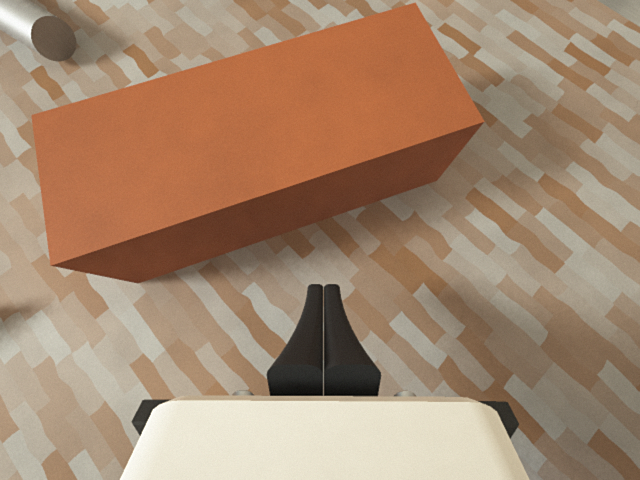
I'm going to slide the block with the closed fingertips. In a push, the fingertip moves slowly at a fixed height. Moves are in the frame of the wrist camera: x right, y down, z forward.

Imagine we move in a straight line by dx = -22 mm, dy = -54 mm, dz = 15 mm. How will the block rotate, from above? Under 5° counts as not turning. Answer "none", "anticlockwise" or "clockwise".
none

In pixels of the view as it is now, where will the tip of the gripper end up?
[272, 159]

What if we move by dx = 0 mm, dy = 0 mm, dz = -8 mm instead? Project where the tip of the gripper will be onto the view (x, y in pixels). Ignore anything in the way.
[324, 295]

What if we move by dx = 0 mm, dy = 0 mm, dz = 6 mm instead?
[323, 289]

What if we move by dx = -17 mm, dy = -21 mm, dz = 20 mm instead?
[285, 237]

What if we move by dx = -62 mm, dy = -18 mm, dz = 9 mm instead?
[171, 244]
